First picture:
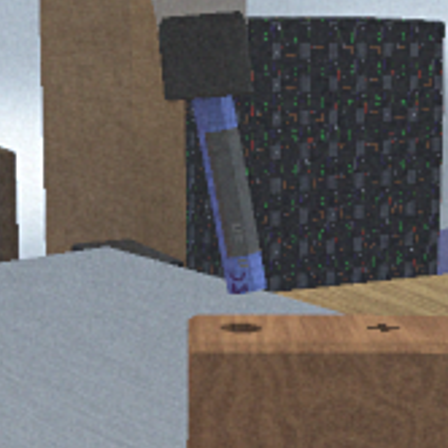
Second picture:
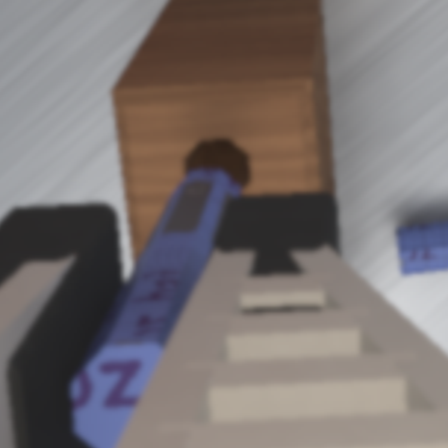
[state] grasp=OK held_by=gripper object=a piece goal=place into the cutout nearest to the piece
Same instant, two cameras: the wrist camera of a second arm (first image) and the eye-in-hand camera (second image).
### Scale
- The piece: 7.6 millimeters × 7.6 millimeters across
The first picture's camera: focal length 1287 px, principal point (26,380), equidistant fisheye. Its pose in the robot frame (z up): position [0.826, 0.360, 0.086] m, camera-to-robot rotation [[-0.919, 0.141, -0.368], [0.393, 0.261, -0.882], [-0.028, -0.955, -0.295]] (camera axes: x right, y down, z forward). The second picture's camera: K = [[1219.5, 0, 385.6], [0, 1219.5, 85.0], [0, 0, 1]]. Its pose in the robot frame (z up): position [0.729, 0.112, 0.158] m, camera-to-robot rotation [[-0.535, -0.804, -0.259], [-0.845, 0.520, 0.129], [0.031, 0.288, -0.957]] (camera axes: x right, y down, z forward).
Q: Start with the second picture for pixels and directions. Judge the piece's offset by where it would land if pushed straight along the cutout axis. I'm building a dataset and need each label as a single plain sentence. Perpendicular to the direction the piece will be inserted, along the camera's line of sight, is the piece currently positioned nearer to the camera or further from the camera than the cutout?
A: It is positioned further from the camera.
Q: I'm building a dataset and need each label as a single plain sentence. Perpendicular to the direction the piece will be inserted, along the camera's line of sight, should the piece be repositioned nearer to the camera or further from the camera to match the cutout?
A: It should be repositioned nearer to the camera.
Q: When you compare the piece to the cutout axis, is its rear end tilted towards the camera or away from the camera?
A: Towards
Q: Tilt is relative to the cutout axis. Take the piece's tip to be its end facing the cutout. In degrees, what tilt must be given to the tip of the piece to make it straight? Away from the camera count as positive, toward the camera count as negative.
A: -11°
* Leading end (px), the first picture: (246,289)
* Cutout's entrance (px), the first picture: (241,327)
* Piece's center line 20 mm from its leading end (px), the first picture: (228,188)
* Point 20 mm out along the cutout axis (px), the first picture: (242,227)
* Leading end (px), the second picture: (207,202)
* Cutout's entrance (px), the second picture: (217,171)
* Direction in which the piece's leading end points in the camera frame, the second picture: [-0.07, -0.11, 0.99]
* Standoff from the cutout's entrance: 7.7 mm
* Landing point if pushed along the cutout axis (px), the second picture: (214,178)
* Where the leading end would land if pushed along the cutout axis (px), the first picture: (246,327)
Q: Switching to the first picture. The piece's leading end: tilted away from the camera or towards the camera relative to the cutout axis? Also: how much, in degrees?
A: 2° towards
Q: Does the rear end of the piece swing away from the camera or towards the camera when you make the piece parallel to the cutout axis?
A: Towards
